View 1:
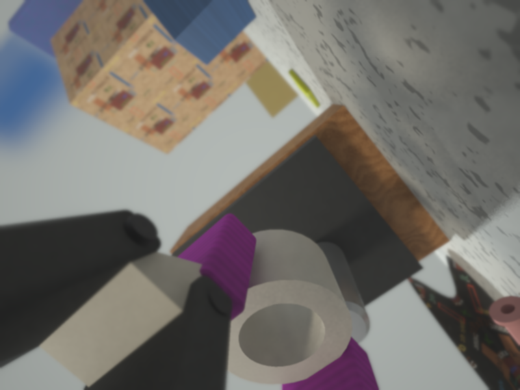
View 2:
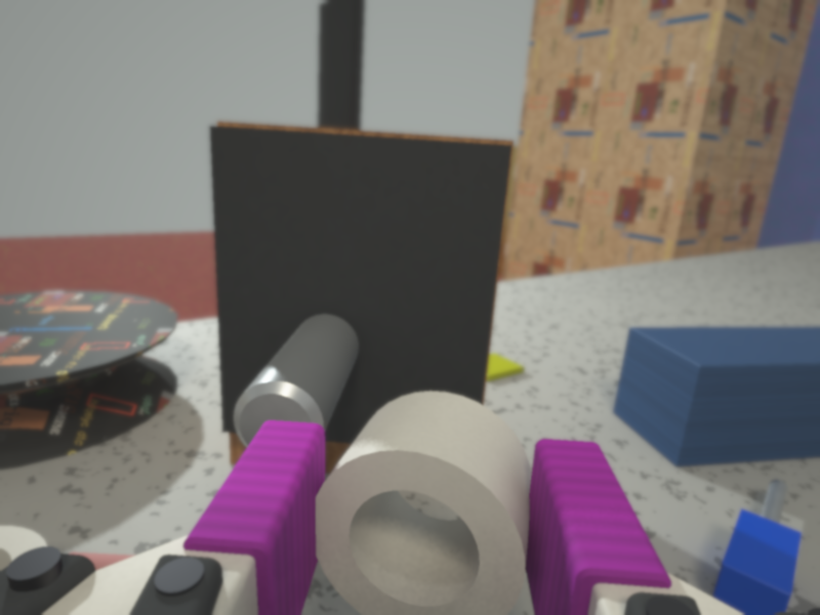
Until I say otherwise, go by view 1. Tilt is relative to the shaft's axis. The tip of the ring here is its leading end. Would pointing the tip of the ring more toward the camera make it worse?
Yes

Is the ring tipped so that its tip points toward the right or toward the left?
Its tip points toward the left.

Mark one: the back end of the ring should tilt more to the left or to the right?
left

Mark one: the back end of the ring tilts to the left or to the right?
right

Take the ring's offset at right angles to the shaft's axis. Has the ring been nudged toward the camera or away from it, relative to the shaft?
Toward it

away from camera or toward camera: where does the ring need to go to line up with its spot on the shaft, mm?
away from camera, 29.9 mm

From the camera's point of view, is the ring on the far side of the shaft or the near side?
The near side

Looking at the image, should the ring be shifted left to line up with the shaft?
No
